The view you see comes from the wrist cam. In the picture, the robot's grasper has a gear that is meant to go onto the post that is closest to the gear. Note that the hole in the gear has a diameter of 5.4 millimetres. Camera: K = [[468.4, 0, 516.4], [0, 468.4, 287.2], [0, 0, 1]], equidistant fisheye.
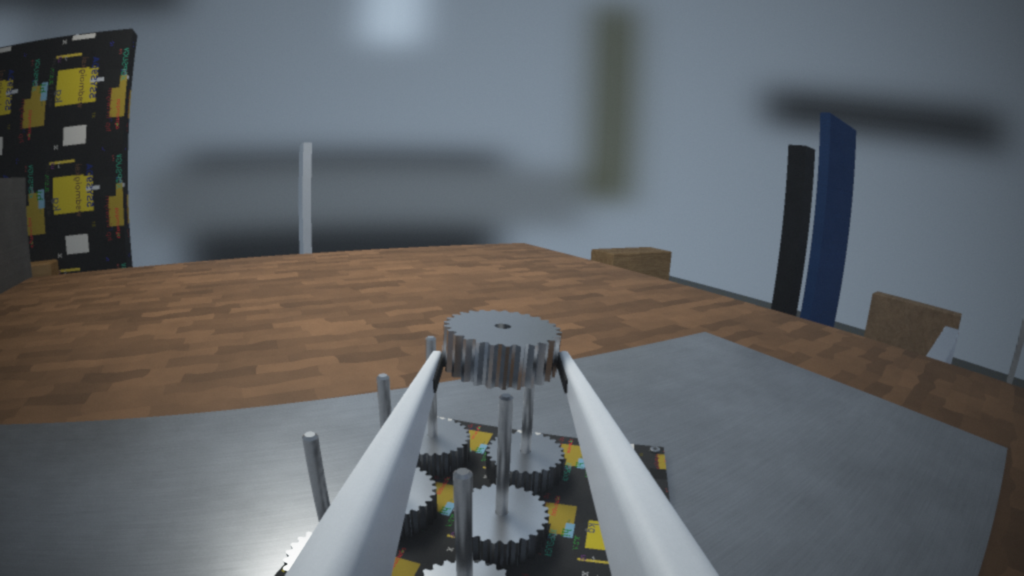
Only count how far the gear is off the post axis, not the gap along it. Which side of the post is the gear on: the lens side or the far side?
the lens side

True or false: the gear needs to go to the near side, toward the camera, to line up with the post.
False

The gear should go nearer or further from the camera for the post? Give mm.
Further, 3.6 mm.

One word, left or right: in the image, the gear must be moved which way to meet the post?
right

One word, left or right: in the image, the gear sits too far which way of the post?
left

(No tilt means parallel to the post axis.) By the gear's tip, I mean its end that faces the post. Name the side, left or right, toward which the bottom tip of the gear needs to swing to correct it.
right

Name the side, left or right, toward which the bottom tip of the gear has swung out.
left

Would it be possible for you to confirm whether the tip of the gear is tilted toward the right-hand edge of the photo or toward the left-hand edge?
It is tilted toward the left-hand edge.
